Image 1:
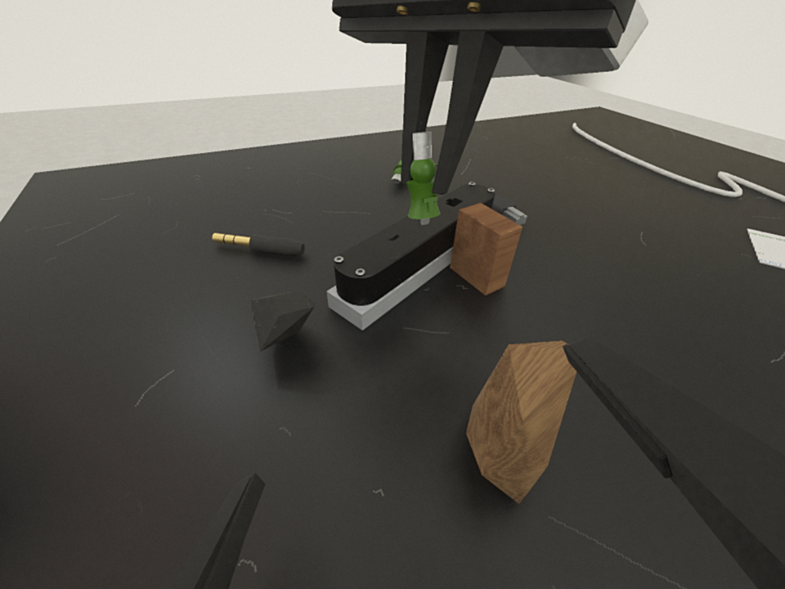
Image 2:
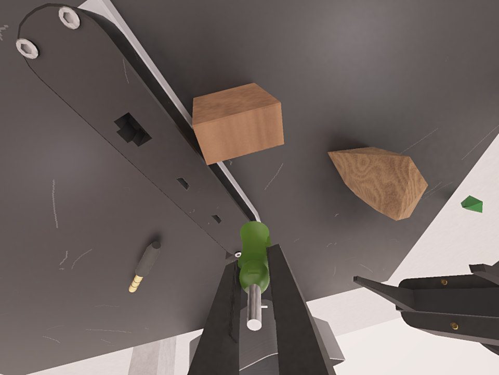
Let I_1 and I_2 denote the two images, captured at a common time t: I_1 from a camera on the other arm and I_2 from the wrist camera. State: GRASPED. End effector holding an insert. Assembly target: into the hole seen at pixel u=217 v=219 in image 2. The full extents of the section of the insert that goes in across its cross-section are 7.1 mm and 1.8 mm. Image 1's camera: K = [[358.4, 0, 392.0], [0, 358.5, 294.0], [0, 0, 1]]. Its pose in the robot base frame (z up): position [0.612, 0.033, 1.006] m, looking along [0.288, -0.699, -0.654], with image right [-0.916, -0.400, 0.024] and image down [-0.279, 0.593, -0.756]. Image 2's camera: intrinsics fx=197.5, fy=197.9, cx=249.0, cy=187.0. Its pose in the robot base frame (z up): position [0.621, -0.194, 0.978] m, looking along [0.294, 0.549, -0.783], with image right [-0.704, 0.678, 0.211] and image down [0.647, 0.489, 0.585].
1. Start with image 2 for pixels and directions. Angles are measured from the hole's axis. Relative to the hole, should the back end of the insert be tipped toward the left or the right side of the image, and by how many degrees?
Toward the right side, 14 degrees

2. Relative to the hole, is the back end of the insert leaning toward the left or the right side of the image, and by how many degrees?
Toward the left side, 14 degrees

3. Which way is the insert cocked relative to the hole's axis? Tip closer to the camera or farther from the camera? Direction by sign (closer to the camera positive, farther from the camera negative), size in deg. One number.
-1

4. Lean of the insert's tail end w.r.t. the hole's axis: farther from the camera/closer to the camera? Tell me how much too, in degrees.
1 degree closer

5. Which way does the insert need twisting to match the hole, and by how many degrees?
Counterclockwise, 24°

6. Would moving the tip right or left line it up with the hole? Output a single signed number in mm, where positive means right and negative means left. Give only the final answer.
-19.2

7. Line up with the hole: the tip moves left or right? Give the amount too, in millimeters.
19.2 mm left

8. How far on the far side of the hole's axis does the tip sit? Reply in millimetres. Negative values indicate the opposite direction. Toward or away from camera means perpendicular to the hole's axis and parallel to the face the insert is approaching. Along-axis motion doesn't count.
-6.7

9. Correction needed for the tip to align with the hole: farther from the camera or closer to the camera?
Farther
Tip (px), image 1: [424, 224]
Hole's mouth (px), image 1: [394, 237]
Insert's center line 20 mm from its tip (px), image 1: [423, 185]
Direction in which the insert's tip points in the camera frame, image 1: [0.06, 0.88, 0.47]
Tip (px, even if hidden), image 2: [254, 225]
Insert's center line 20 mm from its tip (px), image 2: [254, 260]
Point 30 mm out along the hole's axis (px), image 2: [222, 264]
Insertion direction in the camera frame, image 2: [-0.21, -0.59, 0.78]
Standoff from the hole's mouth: 17.2 mm
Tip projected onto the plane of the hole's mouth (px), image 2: [247, 203]
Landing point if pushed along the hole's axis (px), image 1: [421, 251]

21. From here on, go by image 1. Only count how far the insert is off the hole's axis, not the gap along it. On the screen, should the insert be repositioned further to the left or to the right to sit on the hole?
It should be repositioned further to the left.
